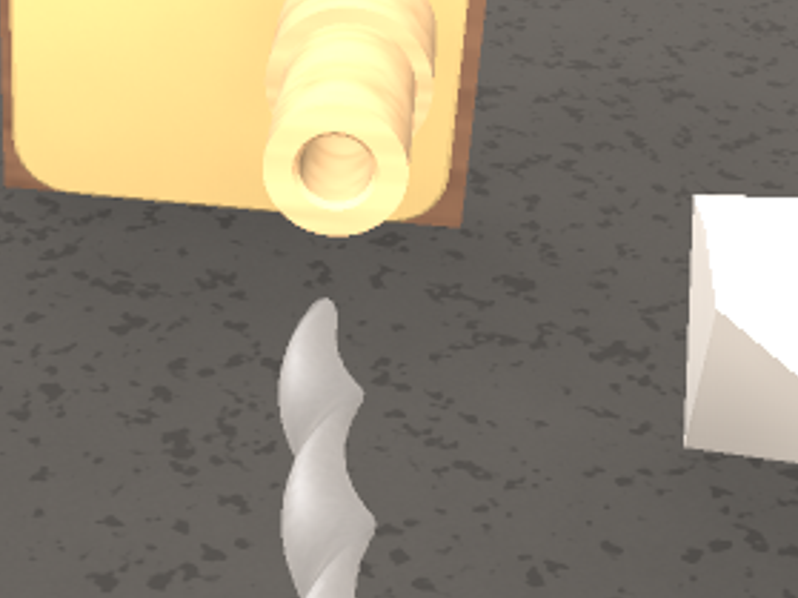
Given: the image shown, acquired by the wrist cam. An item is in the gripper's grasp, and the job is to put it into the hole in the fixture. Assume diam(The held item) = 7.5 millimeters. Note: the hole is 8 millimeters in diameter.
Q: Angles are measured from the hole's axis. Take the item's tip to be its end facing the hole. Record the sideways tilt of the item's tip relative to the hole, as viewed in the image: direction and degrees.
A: Left, 6°

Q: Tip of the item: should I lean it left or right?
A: Right.

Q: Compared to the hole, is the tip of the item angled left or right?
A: Left.

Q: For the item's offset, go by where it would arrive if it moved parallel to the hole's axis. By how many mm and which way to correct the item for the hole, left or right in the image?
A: 0.7 mm left

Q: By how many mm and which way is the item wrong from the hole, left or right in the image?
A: 0.7 mm right

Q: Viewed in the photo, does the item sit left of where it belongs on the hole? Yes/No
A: No
